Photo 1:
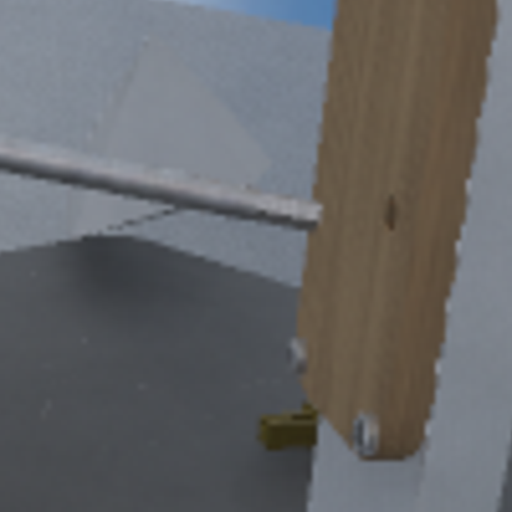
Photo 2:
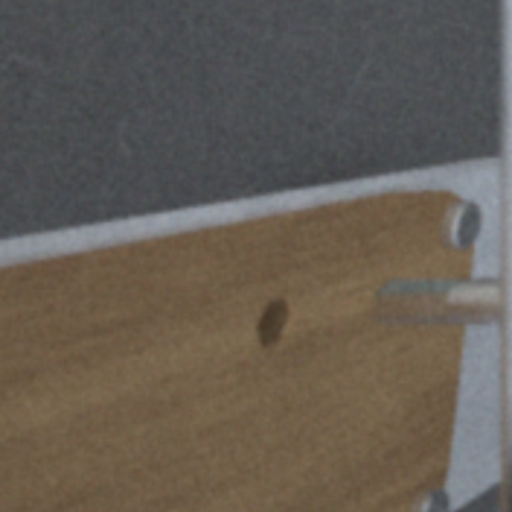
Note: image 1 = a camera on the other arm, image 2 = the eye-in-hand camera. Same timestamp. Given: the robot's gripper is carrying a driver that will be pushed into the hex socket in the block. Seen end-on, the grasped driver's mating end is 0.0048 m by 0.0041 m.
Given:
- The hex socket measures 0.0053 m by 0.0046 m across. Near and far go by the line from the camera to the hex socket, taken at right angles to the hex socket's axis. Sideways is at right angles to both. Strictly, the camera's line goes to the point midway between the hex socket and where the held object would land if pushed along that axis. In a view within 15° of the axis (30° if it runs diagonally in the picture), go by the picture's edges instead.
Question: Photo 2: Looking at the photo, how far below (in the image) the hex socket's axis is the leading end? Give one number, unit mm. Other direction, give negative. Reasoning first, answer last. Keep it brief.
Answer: Leading end at [384, 302], hex socket at [277, 321]
Gap along the axis ≈ 11.8 mm
Pushed straight in, it lands at [279, 307]
Its miss has a component of 14.7 px up in the image
Scale that way ≈ 9.89 px/mm
Offset = 14.7 / 9.89 = 1.5 mm
=> -1.5

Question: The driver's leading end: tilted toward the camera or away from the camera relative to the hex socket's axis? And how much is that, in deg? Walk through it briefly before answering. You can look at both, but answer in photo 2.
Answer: If it were straight, the driver would be seen about 58° from end-on
It's seen about 48° from end-on
Its tail end leans 58 - 48 = 10° toward the camera, so its leading end points away from the camera
=> away, 10 degrees
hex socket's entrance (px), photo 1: [389, 215]
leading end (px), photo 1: [316, 217]
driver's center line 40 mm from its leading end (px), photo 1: [56, 164]
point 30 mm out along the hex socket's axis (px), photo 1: [195, 213]
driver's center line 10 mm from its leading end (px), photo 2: [461, 301]
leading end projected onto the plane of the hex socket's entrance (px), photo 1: [393, 218]
